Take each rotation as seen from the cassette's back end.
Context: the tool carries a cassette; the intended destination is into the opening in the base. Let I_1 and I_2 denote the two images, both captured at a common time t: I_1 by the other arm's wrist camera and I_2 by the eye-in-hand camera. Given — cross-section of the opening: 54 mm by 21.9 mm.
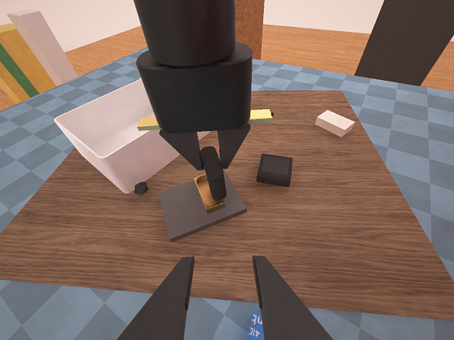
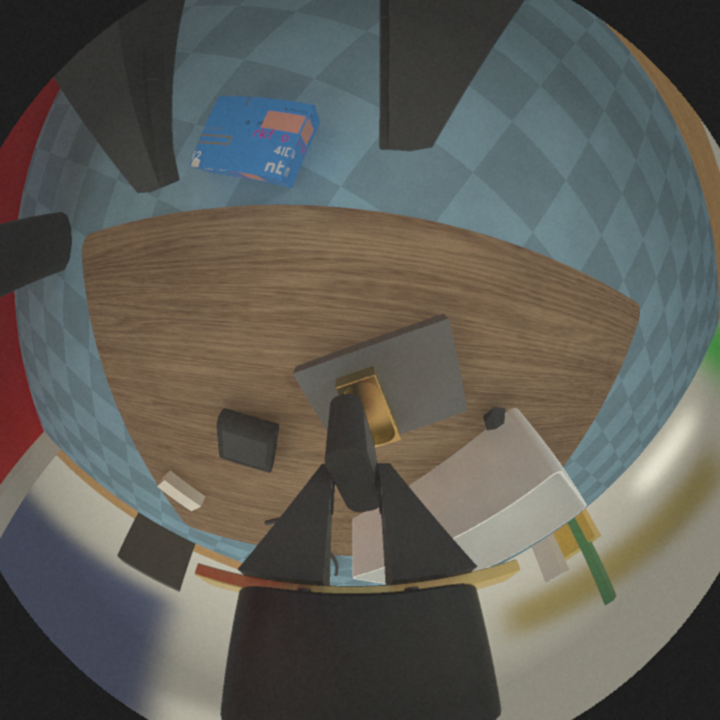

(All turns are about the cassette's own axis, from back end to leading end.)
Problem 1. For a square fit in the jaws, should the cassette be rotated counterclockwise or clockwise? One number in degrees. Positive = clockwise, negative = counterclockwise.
14
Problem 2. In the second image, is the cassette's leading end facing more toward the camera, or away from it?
away
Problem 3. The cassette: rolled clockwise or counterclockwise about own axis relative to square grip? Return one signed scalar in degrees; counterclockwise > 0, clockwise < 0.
14
